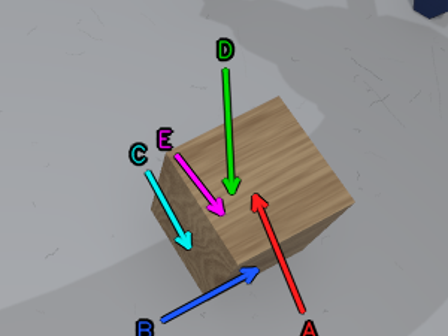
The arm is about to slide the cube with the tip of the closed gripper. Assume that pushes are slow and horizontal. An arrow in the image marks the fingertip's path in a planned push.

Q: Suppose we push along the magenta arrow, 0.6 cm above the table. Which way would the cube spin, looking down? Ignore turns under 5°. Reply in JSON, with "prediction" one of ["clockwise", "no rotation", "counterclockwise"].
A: {"prediction": "no rotation"}
